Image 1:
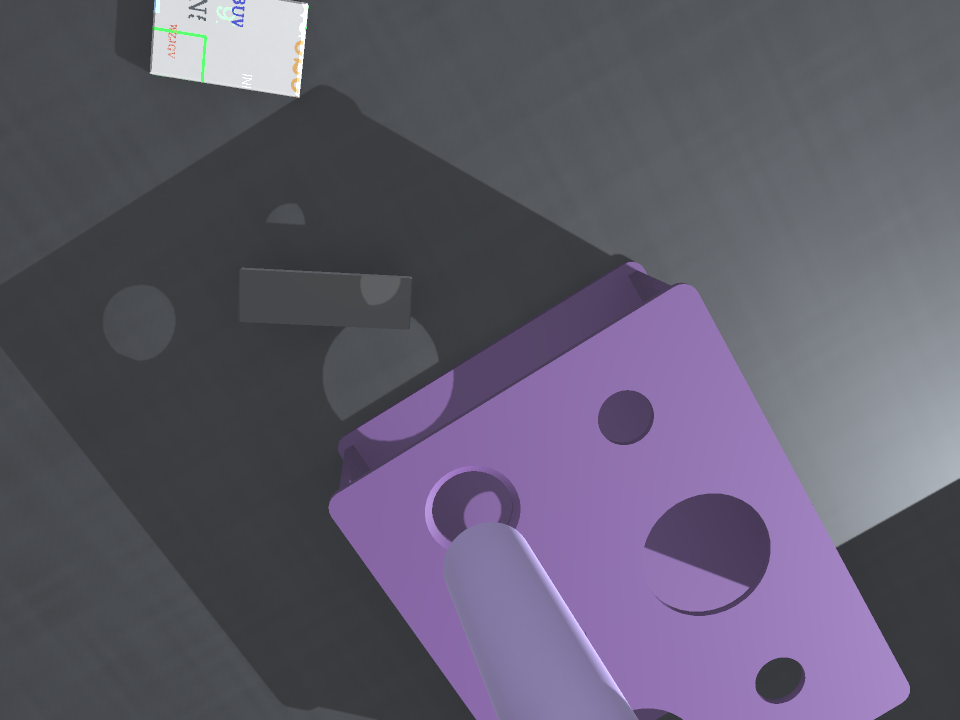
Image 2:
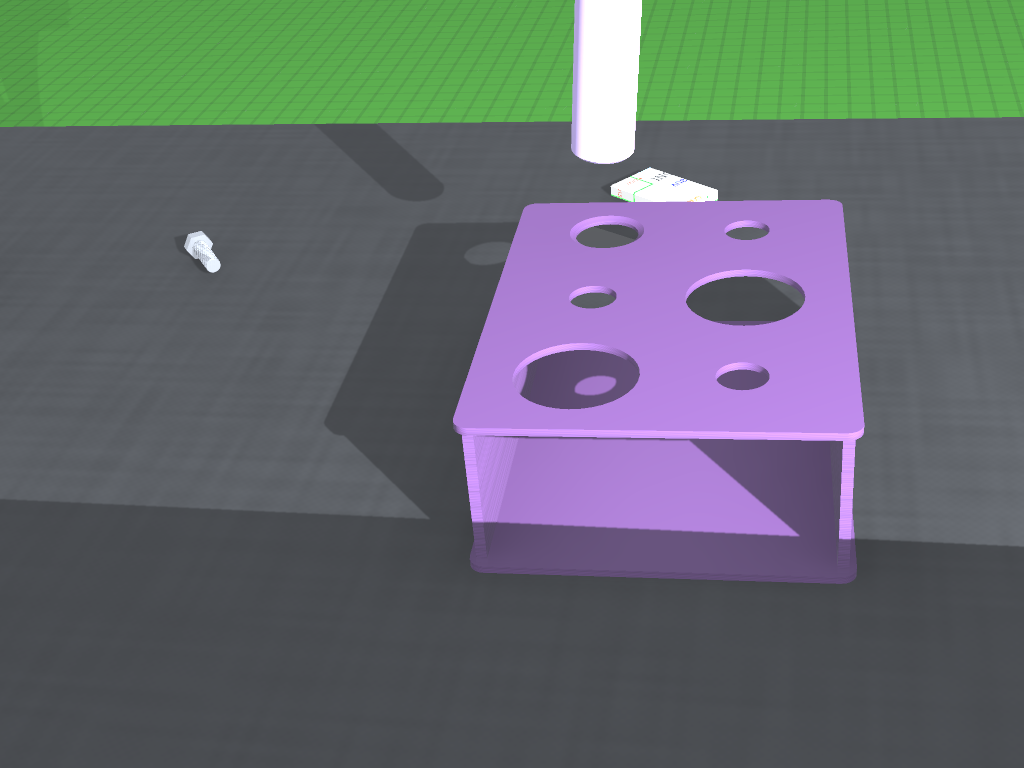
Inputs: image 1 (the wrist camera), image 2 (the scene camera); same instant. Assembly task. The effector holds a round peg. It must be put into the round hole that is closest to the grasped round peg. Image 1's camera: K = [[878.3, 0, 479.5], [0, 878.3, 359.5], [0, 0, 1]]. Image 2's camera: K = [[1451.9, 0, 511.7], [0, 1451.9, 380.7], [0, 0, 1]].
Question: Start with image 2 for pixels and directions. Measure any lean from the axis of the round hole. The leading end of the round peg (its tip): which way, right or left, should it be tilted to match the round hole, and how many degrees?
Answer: Right, 5°
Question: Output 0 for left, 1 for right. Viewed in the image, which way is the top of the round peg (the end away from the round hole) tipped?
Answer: 1
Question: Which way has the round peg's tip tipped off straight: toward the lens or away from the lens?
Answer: Away from the lens, by 4°.
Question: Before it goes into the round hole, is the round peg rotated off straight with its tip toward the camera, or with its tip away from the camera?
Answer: It's rotated with its tip away from the camera.
